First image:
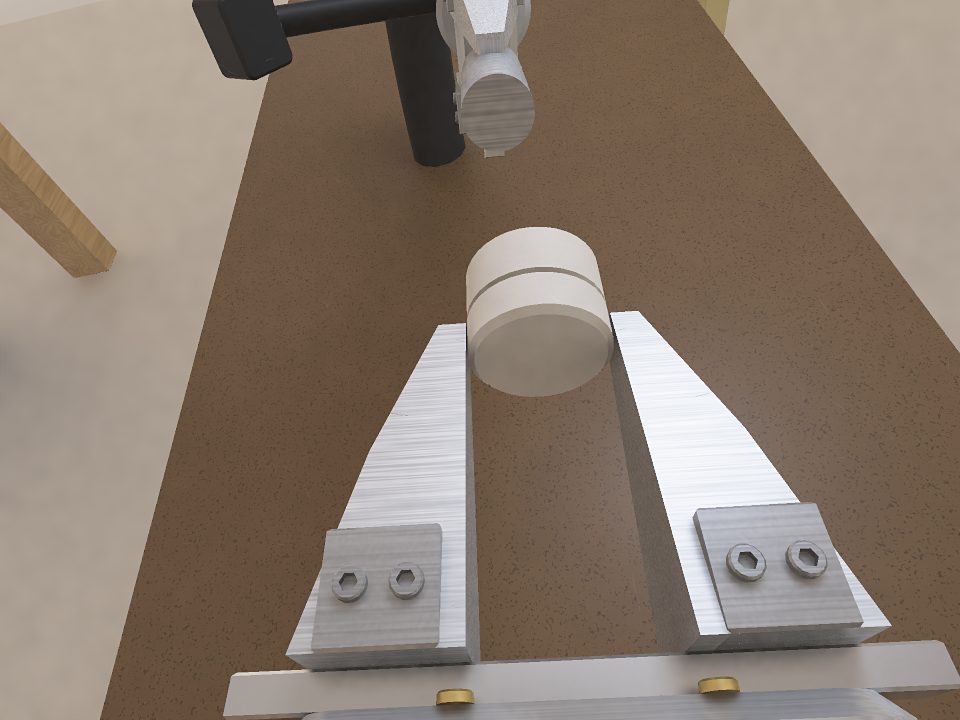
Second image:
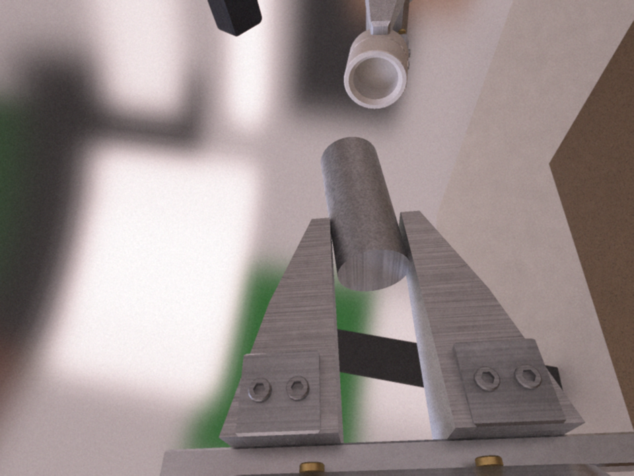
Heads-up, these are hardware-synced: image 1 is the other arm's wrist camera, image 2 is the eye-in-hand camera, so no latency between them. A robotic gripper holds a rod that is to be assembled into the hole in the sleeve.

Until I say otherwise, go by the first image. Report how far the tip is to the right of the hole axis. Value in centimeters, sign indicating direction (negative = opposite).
-0.4
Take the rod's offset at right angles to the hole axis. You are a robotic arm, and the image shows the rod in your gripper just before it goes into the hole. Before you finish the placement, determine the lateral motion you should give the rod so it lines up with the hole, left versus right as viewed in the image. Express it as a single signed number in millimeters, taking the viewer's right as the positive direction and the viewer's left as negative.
+4 mm
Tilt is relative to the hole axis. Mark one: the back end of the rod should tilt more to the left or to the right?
right
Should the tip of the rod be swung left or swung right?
It should be swung left.
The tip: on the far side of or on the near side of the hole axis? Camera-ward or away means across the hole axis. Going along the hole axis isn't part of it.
Near side
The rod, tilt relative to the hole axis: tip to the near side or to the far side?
Near side
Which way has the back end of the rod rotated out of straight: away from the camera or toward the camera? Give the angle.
Away from the camera, 14.8°
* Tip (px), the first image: (497, 114)
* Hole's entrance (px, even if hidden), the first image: (531, 277)
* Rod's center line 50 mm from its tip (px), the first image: (491, 76)
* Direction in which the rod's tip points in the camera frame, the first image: [0.02, 0.61, -0.80]
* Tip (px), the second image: (348, 160)
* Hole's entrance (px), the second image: (375, 81)
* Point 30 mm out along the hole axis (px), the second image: (370, 119)
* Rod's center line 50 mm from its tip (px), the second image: (372, 268)
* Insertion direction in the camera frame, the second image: [0.16, -0.79, 0.59]
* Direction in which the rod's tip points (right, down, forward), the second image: [-0.09, -0.77, 0.63]
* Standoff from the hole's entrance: 6.3 cm
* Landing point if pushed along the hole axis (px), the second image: (364, 72)
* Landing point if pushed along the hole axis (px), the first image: (511, 261)
